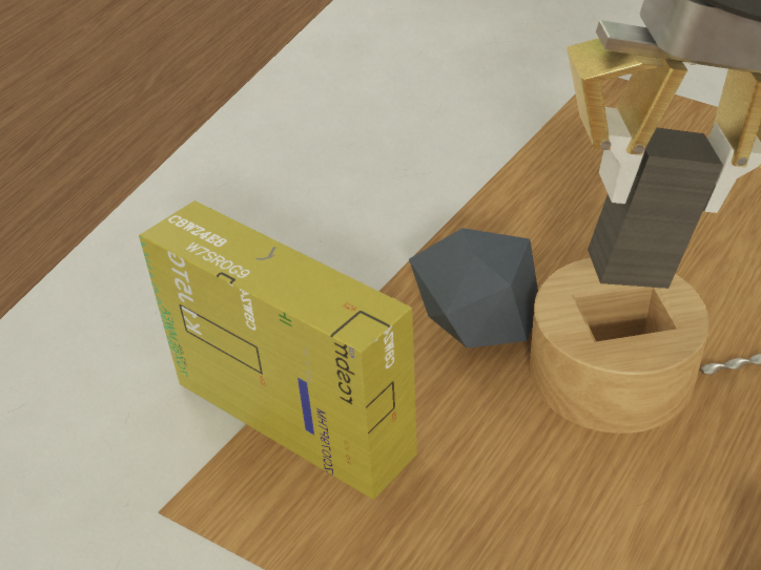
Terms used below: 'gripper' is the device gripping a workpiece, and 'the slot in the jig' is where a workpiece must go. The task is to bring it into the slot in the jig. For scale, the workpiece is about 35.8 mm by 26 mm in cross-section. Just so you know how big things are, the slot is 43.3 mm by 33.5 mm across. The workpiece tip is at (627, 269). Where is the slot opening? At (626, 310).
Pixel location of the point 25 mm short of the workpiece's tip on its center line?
(643, 228)
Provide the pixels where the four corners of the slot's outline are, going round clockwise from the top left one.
(575, 295), (653, 283), (677, 326), (596, 338)
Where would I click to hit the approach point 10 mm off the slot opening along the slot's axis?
(628, 295)
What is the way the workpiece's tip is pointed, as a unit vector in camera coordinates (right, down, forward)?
[-0.24, 0.74, 0.63]
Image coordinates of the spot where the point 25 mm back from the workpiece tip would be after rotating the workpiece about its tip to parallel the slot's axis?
(634, 228)
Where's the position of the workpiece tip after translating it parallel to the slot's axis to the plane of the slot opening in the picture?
(620, 312)
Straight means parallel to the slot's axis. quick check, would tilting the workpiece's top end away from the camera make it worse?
yes
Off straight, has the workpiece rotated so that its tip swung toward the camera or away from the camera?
Toward the camera
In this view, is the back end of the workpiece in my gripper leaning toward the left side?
No
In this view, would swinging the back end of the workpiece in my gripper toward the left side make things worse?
No
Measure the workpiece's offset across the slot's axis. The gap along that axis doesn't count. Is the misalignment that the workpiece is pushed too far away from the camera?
No
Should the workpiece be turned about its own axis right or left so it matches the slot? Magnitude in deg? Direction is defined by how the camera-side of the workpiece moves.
5° right
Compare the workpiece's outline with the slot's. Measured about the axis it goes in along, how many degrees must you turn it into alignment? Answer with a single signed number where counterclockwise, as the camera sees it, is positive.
+5 degrees
